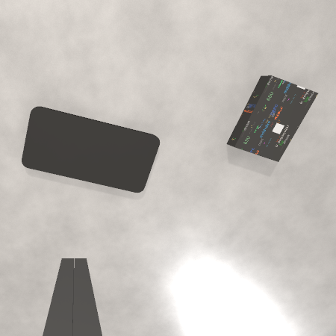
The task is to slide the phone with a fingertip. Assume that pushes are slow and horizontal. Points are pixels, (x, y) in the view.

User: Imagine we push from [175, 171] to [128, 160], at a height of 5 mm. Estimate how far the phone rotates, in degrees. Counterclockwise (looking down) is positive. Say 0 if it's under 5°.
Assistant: 0

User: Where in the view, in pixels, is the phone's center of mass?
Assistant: [90, 151]
